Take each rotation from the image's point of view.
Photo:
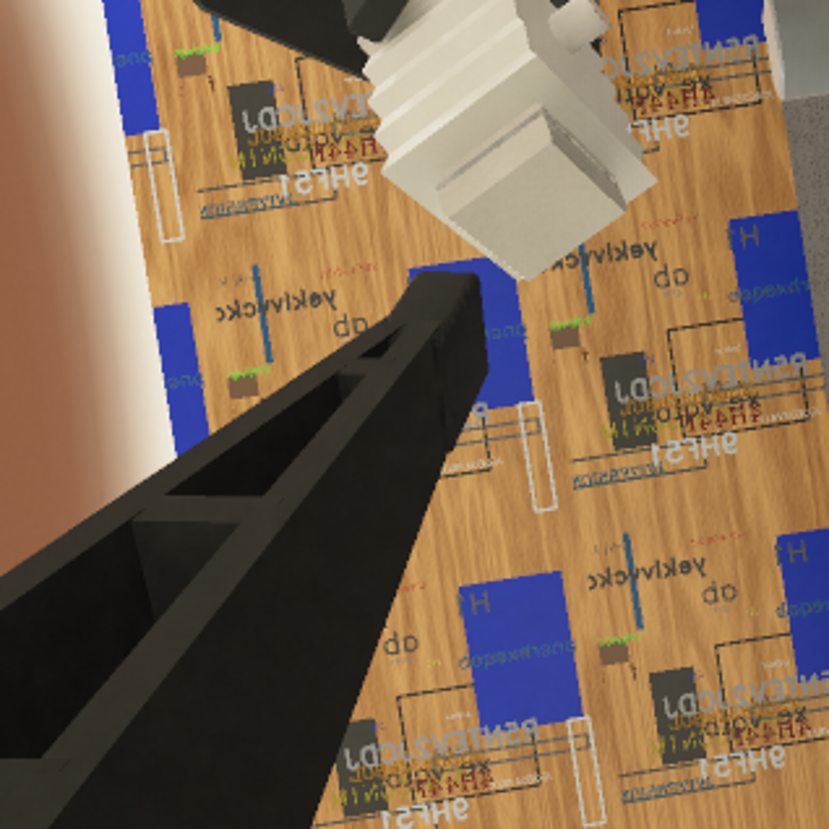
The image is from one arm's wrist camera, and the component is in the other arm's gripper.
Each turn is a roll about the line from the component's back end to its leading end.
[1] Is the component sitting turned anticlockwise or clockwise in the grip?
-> Clockwise
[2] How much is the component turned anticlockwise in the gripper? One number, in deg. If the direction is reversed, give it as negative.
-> -18.6
